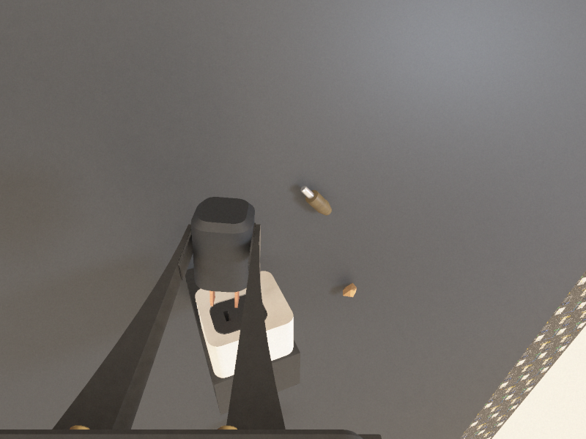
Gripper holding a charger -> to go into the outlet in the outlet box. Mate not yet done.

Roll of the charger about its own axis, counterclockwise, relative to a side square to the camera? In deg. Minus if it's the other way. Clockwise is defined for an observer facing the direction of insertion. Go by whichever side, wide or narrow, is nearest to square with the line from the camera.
-9

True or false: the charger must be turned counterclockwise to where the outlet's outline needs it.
True

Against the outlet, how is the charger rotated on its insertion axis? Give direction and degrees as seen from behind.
Clockwise 23°

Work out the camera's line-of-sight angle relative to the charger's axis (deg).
45 deg

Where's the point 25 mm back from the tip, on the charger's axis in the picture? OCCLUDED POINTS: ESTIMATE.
(224, 266)

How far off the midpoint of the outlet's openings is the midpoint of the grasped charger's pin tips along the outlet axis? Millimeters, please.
9 mm

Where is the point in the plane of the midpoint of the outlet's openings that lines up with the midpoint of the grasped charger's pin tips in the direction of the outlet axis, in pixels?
(226, 314)

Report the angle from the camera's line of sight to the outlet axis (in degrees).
42 deg

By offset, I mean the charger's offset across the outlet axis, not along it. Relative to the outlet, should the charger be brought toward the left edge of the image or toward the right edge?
It should be brought toward the right edge.

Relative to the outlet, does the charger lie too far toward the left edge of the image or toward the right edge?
It lies too far toward the left edge.

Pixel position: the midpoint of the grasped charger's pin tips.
(224, 302)

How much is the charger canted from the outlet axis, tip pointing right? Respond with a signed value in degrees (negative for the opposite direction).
-6

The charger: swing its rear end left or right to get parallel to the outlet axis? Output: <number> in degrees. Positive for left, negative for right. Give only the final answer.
6

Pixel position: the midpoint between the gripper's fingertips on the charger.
(225, 230)

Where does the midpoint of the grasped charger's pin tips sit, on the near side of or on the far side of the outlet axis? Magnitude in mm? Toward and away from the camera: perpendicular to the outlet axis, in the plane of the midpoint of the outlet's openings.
0 mm

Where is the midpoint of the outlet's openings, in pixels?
(238, 312)

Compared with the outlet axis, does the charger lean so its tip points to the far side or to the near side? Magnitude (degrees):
near side, 1 deg
